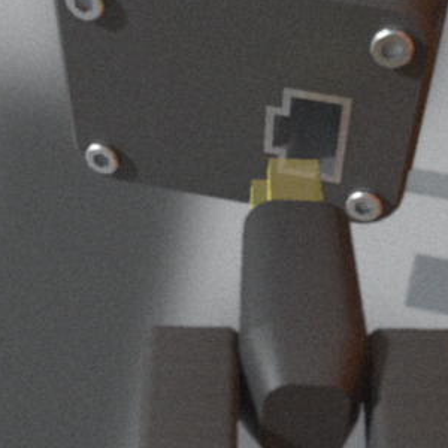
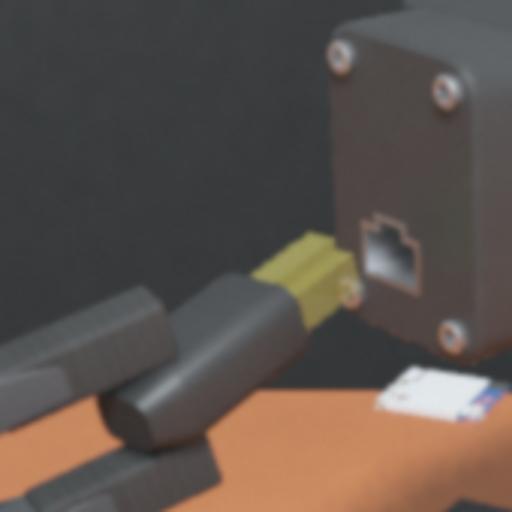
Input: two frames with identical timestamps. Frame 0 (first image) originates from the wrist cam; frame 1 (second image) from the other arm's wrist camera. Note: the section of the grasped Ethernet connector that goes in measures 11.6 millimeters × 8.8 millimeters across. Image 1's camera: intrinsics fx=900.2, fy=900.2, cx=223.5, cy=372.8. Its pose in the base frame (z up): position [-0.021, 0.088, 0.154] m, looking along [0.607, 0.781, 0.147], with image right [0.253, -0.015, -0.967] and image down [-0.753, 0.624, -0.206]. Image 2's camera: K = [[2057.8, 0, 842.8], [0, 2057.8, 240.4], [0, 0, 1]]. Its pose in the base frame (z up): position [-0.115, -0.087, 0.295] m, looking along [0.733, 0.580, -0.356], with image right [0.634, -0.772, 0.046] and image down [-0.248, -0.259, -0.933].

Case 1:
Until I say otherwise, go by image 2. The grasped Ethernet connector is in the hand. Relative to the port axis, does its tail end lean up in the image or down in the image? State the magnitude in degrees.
Down, 16°

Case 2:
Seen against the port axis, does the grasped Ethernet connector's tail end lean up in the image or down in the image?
Down

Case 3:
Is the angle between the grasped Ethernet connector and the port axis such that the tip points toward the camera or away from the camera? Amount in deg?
Away, 4°

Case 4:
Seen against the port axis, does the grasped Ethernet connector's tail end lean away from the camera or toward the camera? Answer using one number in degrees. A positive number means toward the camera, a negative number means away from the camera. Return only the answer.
4

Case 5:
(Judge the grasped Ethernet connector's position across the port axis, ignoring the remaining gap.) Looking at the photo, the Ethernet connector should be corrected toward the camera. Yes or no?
Yes

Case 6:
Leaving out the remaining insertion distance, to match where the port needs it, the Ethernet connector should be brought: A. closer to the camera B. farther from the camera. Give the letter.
A

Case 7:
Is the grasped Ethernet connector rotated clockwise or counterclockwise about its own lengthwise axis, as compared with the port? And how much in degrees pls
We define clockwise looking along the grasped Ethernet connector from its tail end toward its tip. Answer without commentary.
Counterclockwise, 1°

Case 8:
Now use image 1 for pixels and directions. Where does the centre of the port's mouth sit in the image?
[312, 137]

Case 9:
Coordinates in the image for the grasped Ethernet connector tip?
[290, 196]

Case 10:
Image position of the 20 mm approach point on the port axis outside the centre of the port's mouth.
[283, 228]

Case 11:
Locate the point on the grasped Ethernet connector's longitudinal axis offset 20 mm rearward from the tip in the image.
[295, 277]

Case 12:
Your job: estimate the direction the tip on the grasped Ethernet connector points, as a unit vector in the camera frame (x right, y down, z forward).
[0.03, -0.65, 0.76]

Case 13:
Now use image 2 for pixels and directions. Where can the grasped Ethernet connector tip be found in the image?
[329, 264]

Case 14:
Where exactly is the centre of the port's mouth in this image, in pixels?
[391, 258]

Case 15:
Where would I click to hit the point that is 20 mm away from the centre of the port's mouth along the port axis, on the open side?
[290, 290]

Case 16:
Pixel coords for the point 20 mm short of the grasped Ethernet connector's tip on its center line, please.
[245, 328]

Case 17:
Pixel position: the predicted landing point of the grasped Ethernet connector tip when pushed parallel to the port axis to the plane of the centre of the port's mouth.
[380, 248]

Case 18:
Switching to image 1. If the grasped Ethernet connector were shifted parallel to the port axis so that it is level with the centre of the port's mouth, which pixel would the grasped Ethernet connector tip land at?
[304, 152]

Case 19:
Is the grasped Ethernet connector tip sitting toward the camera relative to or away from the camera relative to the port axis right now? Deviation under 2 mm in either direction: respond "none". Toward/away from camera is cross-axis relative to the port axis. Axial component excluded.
Away

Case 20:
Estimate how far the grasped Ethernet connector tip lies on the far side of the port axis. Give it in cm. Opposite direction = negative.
0.29

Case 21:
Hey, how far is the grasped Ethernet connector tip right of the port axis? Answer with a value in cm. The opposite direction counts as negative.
-0.04
